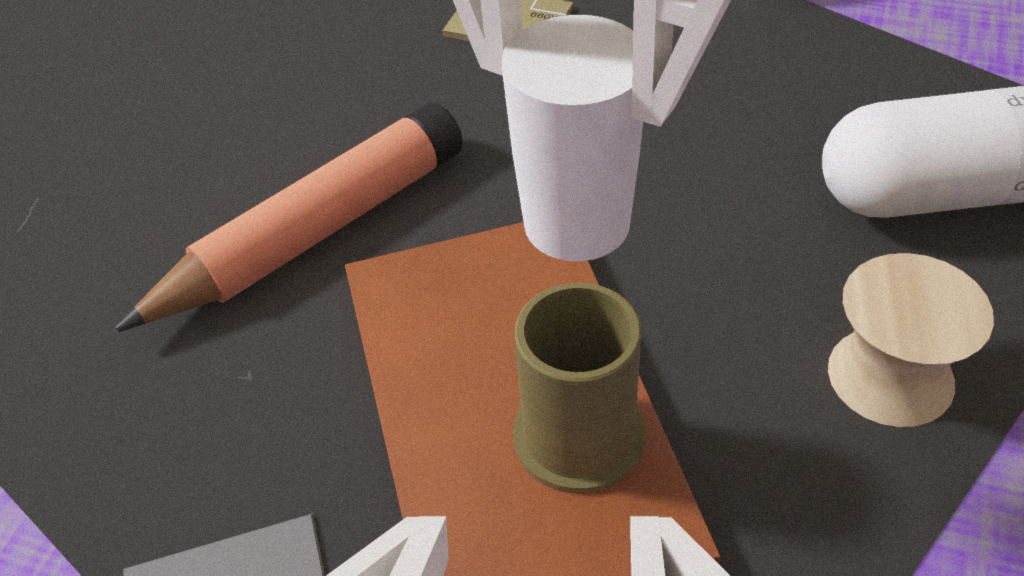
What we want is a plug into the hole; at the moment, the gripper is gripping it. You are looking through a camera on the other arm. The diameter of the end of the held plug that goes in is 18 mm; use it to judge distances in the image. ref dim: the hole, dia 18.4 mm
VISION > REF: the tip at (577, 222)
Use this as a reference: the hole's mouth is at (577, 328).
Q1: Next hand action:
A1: It's lined up and straight, so guide it straight in.
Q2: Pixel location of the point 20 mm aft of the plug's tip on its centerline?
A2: (575, 120)
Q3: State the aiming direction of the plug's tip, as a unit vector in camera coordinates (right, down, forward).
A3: [0.06, 0.65, 0.76]
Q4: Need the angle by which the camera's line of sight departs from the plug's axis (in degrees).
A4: 44
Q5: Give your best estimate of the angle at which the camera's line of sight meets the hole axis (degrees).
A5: 39
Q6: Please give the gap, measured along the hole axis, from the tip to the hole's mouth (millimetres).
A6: 26
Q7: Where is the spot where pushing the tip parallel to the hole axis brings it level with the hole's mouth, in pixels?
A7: (578, 327)
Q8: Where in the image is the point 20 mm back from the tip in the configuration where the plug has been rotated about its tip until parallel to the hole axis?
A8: (575, 119)
